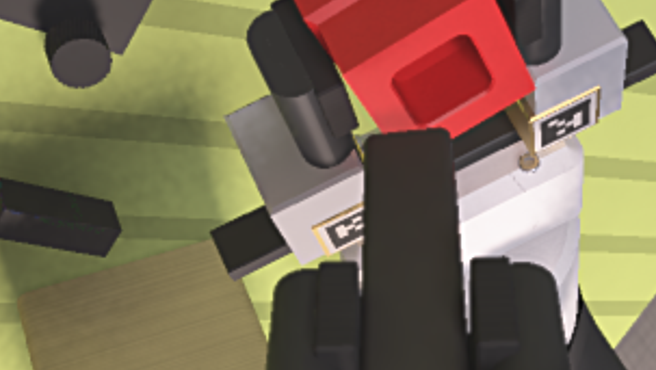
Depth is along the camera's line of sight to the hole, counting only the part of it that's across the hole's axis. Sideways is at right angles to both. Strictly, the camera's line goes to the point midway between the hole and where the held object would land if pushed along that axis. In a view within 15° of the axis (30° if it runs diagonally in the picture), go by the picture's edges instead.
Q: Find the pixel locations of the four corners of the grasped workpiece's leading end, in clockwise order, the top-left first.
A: (366, 135), (446, 126), (454, 190), (377, 198)
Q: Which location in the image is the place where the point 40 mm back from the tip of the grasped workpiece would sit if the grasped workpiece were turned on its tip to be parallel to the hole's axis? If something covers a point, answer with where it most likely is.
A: (504, 350)
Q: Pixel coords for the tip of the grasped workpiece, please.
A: (411, 163)
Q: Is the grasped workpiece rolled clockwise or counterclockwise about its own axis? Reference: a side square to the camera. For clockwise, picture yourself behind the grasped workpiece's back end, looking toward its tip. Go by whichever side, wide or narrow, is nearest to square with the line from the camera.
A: Counterclockwise
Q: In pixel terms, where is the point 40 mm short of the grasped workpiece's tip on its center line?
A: (416, 335)
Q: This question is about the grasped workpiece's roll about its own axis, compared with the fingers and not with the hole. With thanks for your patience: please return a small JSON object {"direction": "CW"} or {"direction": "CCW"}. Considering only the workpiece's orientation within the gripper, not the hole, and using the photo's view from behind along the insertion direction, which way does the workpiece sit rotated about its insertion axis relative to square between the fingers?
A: {"direction": "CCW"}
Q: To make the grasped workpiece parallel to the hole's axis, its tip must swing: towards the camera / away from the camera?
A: Towards
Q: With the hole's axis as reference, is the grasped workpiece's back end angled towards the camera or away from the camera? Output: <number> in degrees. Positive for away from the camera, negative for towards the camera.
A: -16
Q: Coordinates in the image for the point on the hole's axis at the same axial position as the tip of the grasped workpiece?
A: (471, 131)
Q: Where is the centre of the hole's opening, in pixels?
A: (443, 82)
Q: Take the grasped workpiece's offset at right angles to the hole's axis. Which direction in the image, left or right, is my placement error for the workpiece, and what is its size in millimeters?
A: Left, 11.3 mm
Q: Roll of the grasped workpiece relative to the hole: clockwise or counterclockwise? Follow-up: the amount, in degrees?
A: Clockwise, 18°
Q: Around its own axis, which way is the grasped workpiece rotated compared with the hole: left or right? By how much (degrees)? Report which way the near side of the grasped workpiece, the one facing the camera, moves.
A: Right, 18°
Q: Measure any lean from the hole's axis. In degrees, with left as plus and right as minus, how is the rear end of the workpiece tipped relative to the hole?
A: +14°
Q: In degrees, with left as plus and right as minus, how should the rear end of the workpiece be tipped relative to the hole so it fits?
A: -14°
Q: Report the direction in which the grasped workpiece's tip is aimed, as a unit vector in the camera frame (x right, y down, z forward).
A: [-0.01, -0.69, 0.73]
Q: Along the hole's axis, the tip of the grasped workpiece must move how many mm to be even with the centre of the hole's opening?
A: 12.6 mm
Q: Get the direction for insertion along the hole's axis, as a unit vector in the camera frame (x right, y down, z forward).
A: [-0.34, -0.75, 0.57]
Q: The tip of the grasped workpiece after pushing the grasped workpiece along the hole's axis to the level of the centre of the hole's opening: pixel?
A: (386, 114)
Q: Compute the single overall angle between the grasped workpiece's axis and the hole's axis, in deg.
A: 21°
